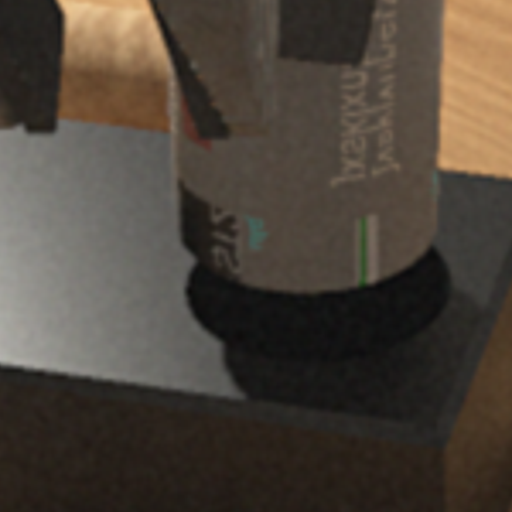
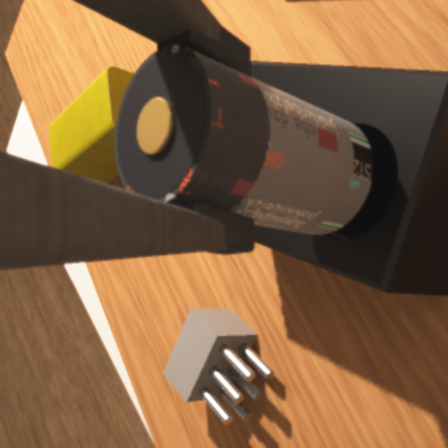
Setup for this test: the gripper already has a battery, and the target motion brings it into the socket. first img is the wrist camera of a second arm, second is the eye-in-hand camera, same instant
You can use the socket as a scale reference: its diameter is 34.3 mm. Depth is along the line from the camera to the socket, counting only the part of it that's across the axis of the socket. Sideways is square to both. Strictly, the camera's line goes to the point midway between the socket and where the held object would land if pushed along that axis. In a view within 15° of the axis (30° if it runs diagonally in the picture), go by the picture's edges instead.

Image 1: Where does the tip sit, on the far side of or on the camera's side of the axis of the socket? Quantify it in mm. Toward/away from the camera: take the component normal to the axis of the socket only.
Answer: 0.1 mm to the camera's side

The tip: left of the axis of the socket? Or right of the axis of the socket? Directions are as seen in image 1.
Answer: Left

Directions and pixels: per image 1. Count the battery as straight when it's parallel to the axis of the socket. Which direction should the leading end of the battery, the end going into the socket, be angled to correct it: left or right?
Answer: right

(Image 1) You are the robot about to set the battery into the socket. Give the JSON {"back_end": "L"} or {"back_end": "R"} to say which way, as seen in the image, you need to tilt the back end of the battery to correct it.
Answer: {"back_end": "L"}
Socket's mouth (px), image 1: [318, 283]
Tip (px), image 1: [306, 220]
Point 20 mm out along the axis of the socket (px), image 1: [313, 150]
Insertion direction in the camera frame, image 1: [-0.01, 0.84, 0.55]
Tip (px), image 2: [322, 177]
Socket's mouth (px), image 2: [346, 182]
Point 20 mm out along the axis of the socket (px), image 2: [304, 170]
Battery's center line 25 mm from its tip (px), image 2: [267, 160]
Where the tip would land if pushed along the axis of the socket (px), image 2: [342, 183]
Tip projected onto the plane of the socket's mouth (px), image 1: [309, 284]
